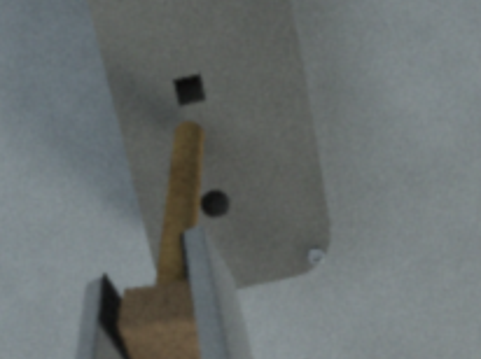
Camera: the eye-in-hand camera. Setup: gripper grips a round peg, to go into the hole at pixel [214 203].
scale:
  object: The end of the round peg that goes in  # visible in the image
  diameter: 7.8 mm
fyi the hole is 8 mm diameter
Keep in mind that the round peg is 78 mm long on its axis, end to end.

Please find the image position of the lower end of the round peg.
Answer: x=189, y=133
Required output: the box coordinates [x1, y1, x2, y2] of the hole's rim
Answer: [200, 190, 229, 217]
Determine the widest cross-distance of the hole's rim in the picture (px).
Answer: 29 px
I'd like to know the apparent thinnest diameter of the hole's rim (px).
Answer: 27 px
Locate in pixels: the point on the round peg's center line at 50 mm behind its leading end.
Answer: x=177, y=255
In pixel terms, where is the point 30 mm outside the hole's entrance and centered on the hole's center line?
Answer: x=225, y=244
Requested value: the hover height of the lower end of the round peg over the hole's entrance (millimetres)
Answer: 3.4 mm
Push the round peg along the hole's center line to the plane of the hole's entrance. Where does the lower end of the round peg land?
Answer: x=188, y=130
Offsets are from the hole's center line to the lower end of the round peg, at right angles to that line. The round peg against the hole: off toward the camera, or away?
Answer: toward the camera
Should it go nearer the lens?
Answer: No
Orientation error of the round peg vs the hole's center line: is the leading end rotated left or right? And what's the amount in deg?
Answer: Right, 10°
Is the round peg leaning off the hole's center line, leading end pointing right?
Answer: Yes
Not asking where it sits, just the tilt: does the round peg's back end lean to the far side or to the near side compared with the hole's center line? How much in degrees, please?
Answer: Far side, 16°
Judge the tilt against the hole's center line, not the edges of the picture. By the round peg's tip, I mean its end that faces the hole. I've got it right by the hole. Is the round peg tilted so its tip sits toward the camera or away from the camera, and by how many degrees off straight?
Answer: Tip toward the camera, 16°
